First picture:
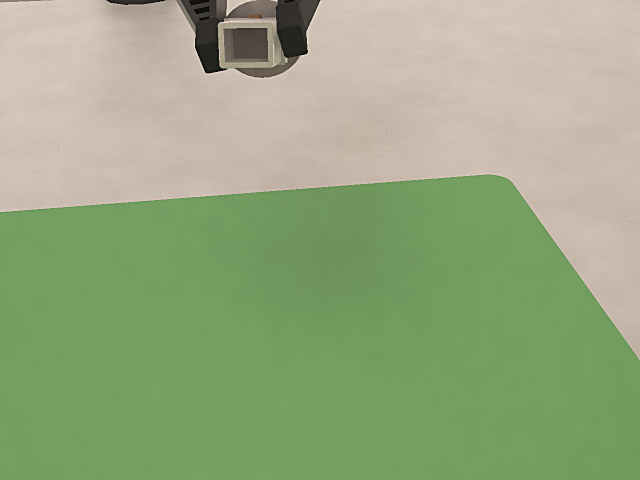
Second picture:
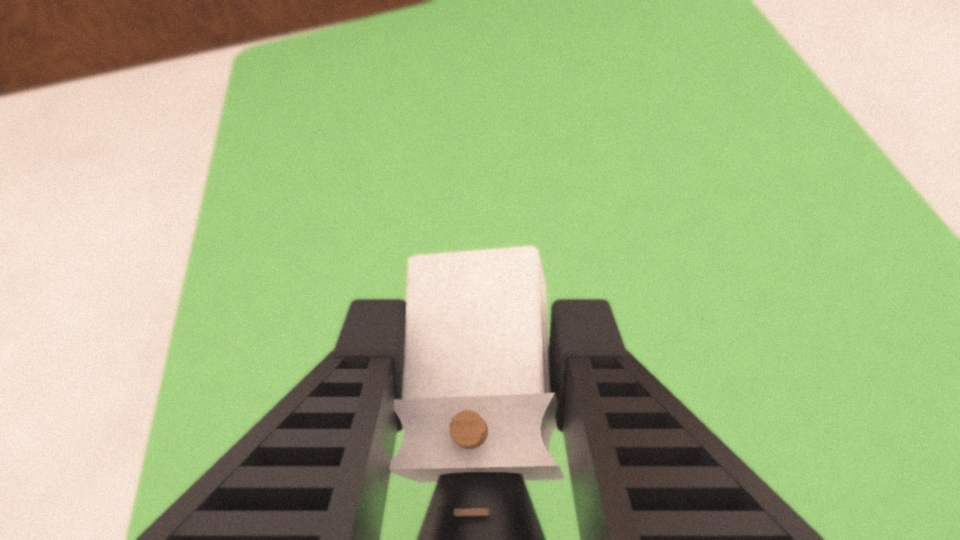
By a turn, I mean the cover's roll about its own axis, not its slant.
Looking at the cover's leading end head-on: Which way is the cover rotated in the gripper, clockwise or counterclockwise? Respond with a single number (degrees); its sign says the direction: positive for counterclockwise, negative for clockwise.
-10
